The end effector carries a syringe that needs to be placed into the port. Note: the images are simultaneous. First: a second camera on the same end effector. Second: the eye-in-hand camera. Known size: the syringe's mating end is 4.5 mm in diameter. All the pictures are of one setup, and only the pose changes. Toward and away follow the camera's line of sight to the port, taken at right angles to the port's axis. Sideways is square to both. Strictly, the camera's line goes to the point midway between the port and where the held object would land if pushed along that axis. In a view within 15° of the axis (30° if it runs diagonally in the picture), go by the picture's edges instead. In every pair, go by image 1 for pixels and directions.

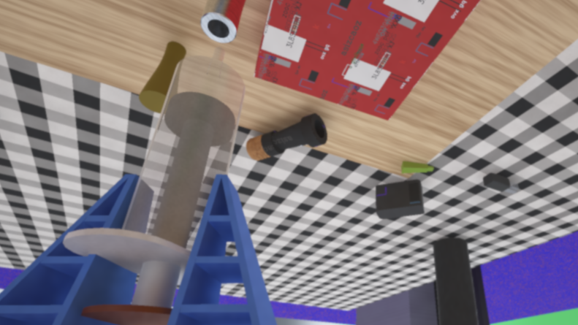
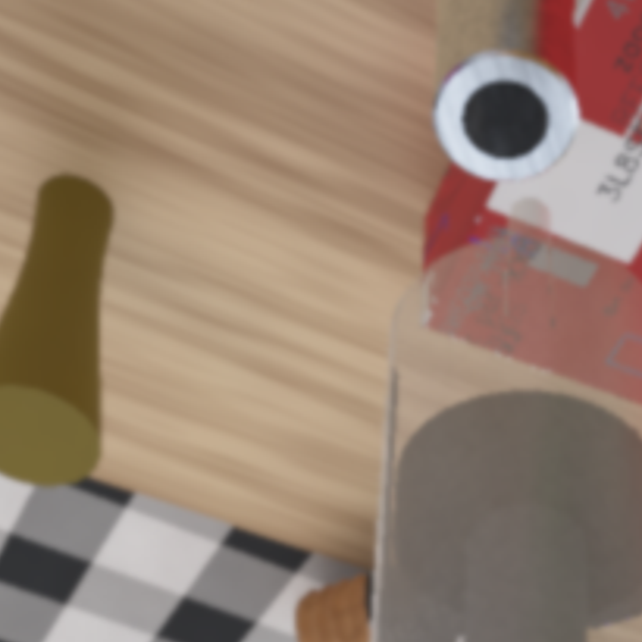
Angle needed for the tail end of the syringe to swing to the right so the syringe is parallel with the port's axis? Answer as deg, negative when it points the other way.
0
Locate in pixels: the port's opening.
(218, 28)
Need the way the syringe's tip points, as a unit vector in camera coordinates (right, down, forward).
[0.00, -0.89, 0.45]

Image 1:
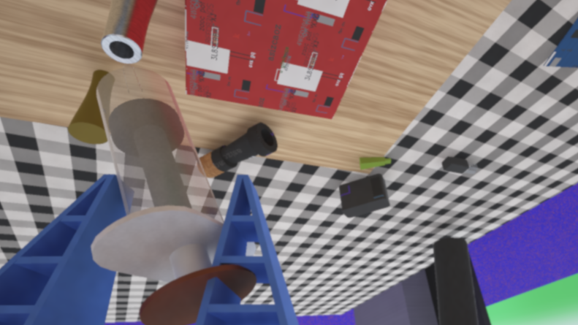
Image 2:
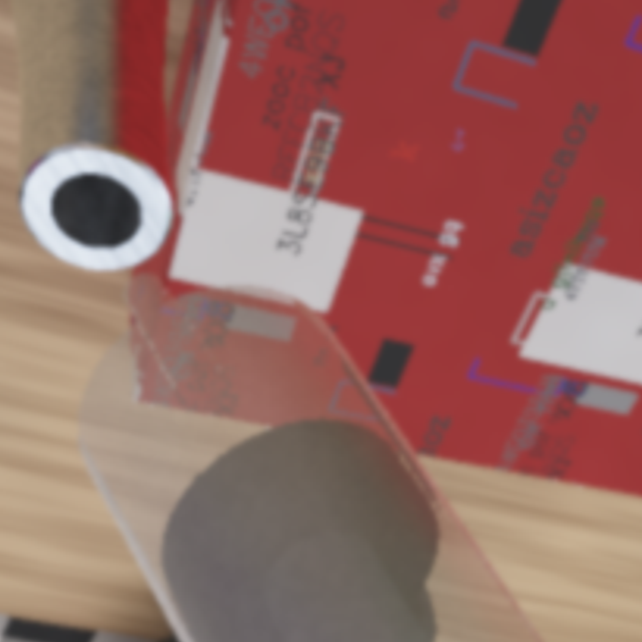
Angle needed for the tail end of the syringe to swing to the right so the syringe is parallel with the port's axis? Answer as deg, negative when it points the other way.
-15
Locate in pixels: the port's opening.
(121, 50)
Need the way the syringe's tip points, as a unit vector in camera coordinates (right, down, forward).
[-0.48, -0.77, 0.42]

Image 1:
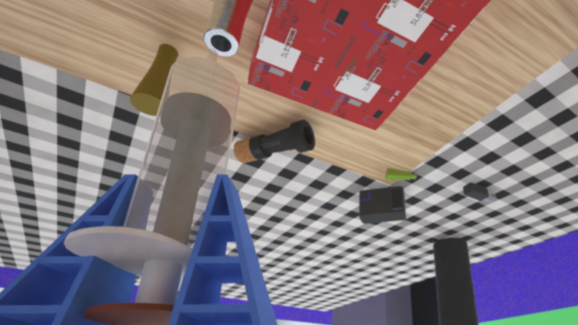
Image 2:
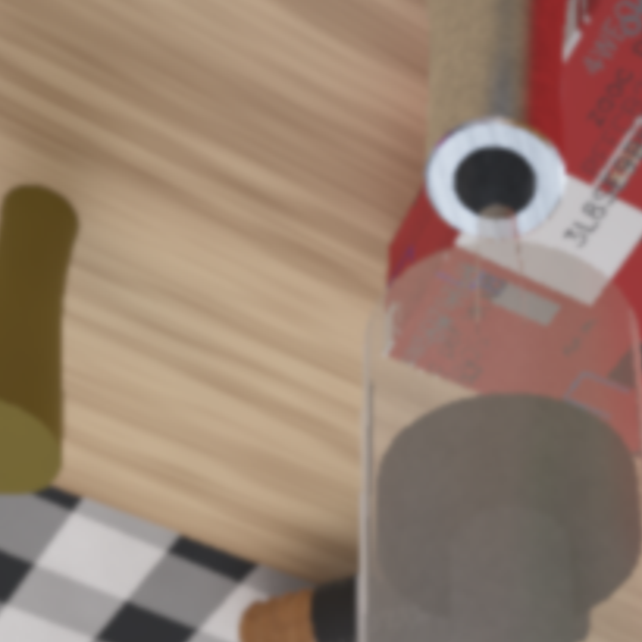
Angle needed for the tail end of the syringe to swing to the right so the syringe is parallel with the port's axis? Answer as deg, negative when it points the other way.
-2
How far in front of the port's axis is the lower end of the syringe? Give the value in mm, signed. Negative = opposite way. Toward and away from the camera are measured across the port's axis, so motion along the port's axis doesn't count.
4
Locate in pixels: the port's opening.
(221, 43)
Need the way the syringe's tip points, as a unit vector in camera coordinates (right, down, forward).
[-0.04, -0.89, 0.46]

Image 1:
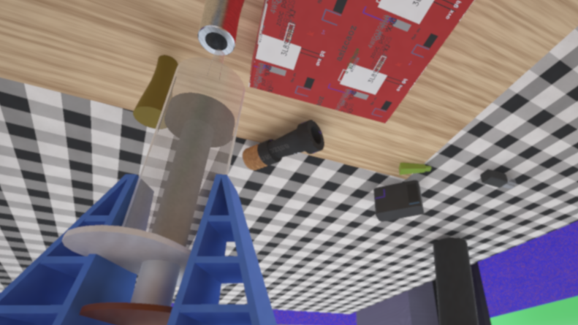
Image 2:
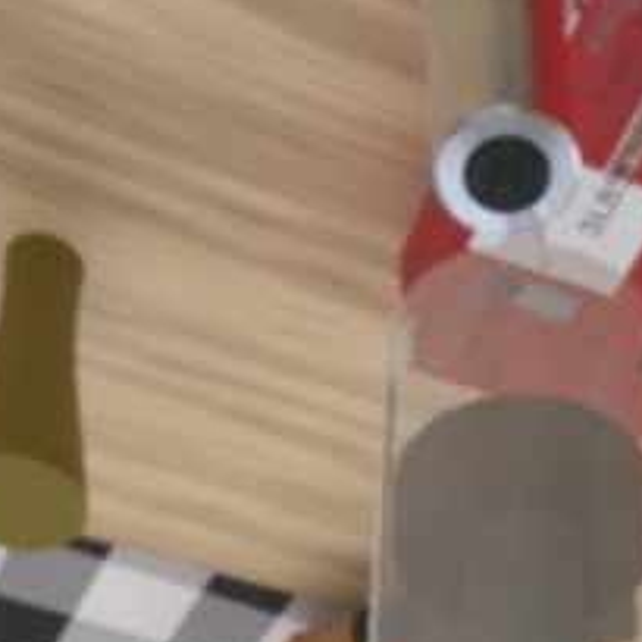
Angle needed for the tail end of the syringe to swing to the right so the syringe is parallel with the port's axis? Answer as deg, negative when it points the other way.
3
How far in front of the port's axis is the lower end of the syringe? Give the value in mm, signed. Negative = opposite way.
-1
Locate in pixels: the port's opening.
(216, 41)
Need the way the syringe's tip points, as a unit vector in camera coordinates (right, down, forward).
[-0.01, -0.89, 0.46]

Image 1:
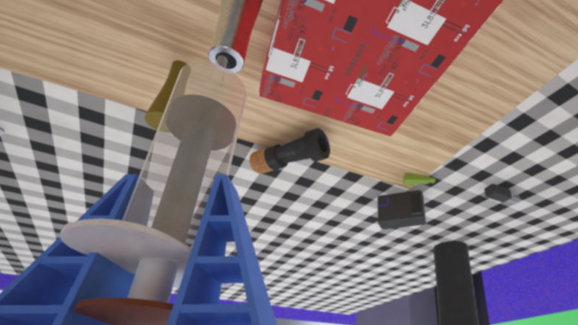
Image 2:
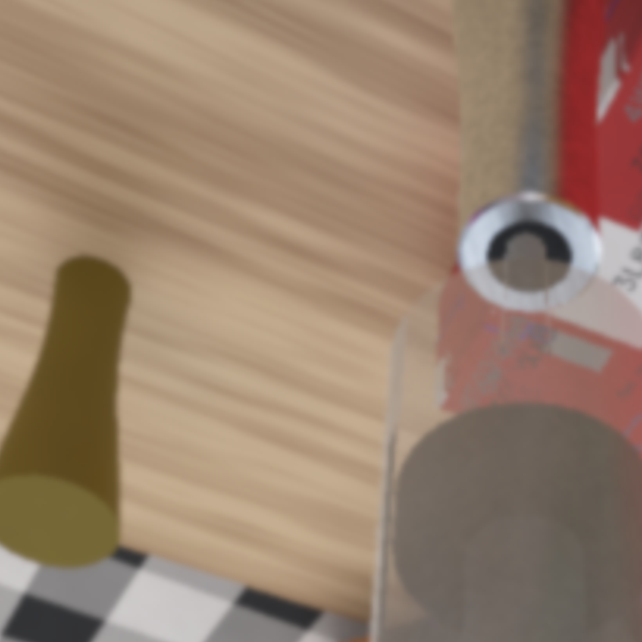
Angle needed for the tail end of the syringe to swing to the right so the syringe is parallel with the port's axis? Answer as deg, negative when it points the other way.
1
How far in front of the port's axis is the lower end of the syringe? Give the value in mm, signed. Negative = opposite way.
2
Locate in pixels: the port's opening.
(226, 60)
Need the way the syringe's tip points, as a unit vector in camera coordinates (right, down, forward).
[-0.01, -0.86, 0.50]

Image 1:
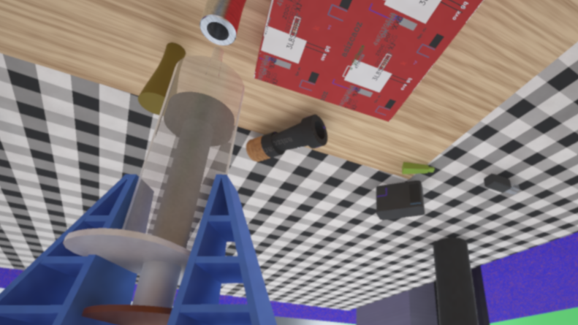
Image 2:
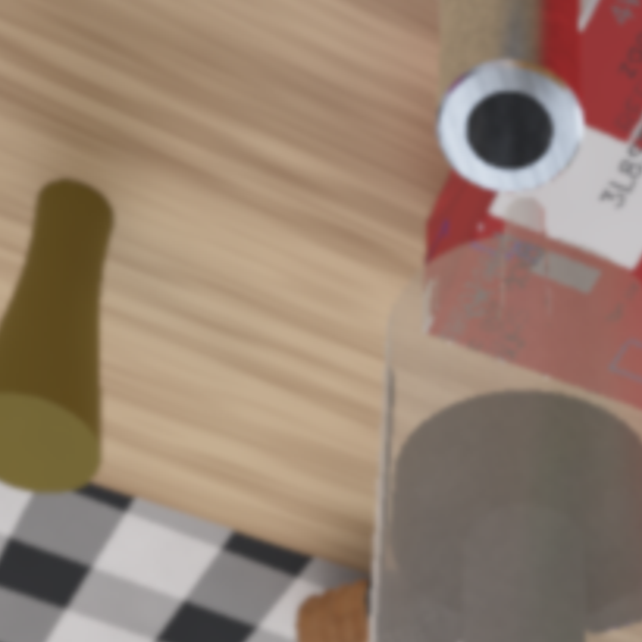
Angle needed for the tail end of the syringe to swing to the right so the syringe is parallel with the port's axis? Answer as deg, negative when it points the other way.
-1
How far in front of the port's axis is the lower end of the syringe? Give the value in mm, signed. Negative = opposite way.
-1
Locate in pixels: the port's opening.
(217, 31)
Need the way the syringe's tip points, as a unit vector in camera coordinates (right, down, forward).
[-0.01, -0.90, 0.45]
